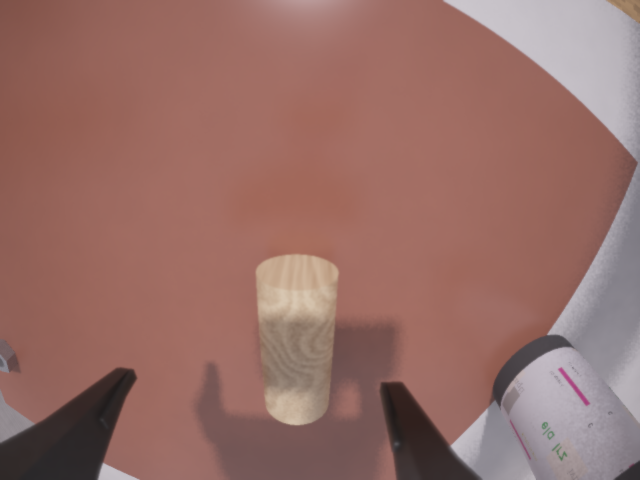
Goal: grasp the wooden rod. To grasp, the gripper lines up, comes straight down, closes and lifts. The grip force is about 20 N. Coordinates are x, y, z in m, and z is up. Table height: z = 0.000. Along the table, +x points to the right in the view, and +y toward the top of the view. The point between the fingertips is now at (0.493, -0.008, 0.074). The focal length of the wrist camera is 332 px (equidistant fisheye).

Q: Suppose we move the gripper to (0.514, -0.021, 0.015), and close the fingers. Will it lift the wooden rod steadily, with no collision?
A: Yes

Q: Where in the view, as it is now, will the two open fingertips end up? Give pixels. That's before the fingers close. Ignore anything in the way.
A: (240, 311) and (402, 311)

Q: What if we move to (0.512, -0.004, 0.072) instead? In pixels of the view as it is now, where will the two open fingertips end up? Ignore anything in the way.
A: (190, 366) and (444, 366)
